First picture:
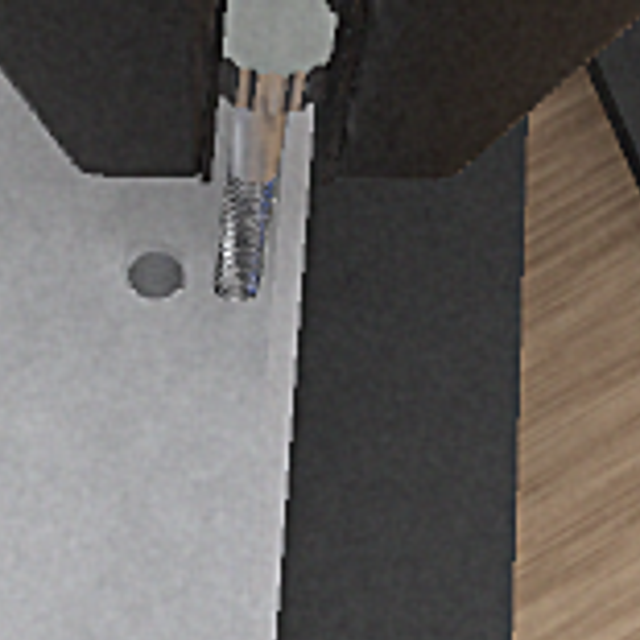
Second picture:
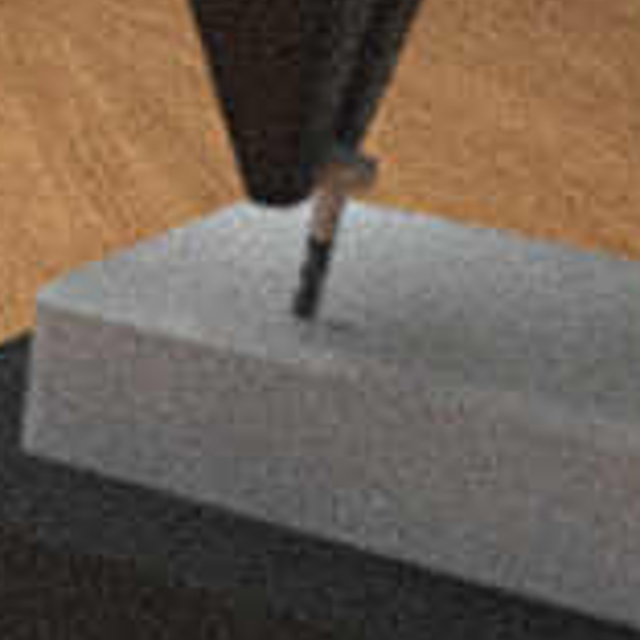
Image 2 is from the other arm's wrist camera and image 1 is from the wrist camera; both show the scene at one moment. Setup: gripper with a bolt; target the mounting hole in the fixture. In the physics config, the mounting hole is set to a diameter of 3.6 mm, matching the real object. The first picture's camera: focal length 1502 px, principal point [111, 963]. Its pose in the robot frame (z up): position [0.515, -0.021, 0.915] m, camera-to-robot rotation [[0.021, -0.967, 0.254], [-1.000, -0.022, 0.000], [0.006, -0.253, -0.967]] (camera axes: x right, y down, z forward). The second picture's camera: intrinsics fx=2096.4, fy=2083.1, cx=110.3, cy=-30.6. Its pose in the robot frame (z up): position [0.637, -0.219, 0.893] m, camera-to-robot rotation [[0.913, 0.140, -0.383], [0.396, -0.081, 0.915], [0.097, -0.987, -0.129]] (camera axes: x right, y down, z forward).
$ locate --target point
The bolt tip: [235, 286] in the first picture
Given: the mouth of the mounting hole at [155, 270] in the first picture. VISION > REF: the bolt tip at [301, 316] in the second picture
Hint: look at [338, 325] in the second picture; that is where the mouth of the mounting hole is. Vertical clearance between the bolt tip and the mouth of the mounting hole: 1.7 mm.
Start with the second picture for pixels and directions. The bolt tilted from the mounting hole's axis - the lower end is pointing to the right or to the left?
Left

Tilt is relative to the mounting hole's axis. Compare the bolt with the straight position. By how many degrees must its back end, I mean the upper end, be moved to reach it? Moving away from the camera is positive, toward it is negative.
+4°

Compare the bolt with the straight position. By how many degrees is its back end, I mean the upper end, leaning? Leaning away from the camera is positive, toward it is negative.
-4°

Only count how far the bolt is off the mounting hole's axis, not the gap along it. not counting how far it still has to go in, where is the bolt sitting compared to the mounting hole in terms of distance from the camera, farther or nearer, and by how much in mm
nearer, 4.1 mm
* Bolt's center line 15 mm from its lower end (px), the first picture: [268, 60]
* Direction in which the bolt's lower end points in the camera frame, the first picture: [-0.04, 0.39, 0.92]
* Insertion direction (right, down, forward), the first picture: [-0.01, 0.25, 0.97]
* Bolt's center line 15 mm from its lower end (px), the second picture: [337, 173]
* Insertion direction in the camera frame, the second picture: [-0.10, 0.99, 0.13]
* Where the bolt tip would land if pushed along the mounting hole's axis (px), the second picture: [299, 332]
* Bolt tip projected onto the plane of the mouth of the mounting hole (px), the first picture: [233, 304]
